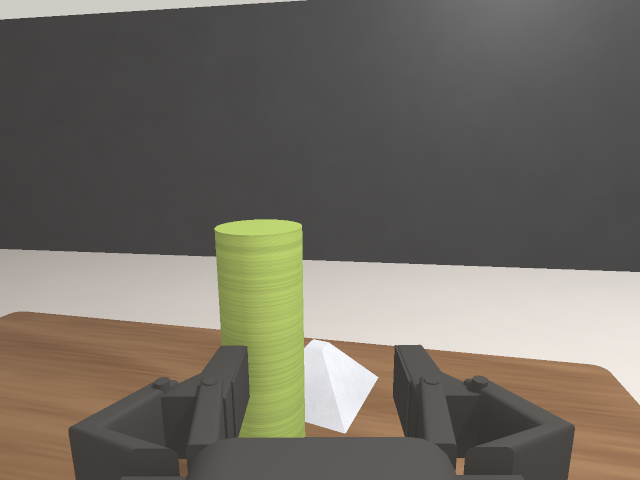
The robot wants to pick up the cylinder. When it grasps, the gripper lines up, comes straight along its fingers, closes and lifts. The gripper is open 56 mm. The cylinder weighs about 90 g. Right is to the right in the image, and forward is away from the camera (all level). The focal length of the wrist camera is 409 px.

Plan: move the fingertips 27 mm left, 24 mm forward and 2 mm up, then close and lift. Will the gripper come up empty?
No.
